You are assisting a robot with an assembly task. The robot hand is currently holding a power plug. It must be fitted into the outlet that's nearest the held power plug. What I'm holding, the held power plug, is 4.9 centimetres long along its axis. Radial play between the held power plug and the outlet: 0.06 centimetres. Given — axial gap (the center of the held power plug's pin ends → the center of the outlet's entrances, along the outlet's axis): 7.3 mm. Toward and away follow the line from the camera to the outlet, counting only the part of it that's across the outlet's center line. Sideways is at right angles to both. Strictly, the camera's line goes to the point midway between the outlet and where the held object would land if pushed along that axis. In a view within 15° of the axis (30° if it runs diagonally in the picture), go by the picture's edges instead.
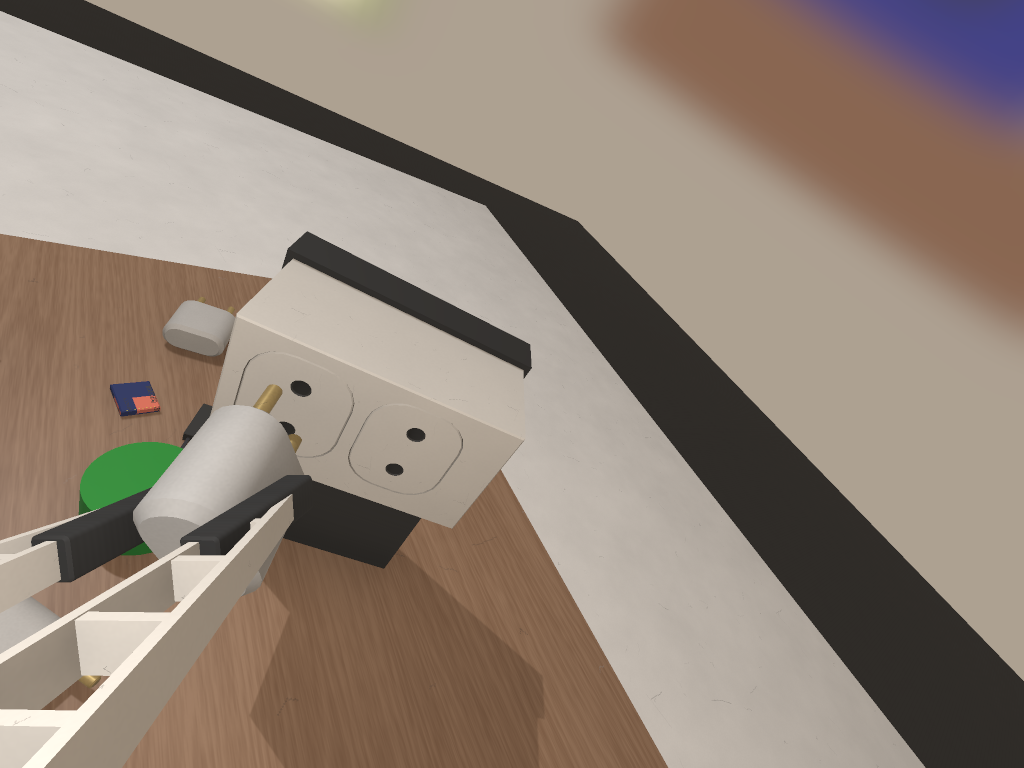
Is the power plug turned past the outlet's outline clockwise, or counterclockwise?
counterclockwise
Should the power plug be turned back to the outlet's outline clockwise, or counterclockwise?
clockwise
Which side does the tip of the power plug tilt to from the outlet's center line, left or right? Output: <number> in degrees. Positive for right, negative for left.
0
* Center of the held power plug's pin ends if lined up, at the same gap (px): [283, 424]
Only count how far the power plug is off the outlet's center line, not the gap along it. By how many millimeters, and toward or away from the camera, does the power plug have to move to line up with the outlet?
4.2 mm away from the camera.
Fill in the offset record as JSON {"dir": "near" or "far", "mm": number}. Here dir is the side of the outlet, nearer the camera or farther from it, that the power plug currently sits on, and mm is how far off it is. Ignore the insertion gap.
{"dir": "near", "mm": 4.2}
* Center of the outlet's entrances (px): [292, 409]
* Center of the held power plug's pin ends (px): [285, 414]
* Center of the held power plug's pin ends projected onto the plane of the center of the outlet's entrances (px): [295, 399]
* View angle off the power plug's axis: 47°
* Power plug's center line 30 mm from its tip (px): [237, 492]
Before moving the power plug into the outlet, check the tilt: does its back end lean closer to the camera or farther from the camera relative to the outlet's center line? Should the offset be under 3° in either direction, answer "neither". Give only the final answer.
neither
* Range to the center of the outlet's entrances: 16.3 cm
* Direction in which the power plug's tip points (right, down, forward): [0.00, -0.59, 0.81]
